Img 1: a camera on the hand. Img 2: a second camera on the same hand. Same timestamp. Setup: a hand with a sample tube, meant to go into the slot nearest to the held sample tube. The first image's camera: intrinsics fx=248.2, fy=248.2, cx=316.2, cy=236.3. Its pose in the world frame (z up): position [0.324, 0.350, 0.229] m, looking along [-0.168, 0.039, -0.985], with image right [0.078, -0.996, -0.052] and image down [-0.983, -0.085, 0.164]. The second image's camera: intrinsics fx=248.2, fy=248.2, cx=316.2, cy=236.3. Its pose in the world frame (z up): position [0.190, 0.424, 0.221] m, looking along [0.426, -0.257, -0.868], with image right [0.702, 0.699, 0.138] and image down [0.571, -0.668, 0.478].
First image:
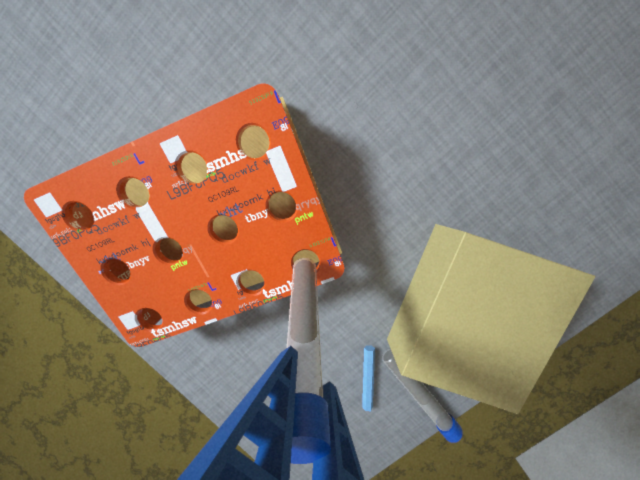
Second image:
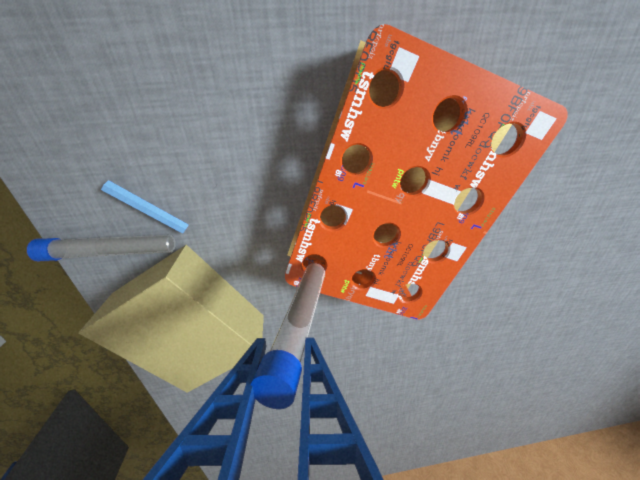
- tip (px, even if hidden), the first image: [304, 266]
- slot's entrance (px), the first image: [306, 263]
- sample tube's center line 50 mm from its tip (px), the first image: [303, 330]
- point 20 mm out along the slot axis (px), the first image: [304, 276]
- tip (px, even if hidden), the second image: [315, 271]
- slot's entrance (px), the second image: [314, 265]
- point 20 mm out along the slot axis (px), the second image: [313, 281]
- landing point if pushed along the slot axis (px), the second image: [315, 265]
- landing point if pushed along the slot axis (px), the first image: [305, 261]
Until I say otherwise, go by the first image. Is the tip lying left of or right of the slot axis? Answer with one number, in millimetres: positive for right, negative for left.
-1
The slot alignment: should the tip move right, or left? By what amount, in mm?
right, 1 mm
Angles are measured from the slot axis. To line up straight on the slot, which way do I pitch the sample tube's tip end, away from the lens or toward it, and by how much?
Away from the lens, 10.8°
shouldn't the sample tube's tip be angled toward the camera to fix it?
no
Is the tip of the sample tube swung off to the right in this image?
No.
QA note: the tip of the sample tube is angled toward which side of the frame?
Left
